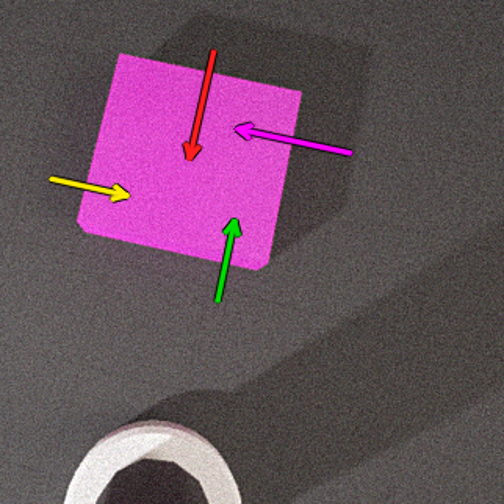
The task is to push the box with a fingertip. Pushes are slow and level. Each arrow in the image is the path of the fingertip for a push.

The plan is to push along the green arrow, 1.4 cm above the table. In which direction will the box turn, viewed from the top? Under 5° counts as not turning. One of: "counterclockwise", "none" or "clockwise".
counterclockwise

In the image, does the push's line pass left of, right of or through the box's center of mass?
Right of it

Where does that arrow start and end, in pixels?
From (217, 300) to (234, 221)
